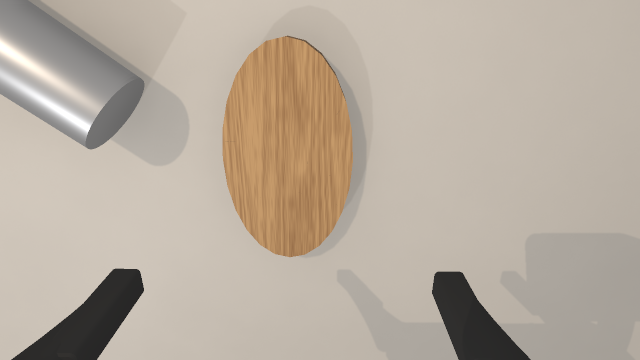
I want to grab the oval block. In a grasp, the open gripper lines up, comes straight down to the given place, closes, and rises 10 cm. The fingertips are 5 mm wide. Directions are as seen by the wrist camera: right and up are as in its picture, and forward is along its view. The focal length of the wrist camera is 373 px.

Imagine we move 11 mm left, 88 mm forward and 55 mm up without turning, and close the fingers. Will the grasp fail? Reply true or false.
false
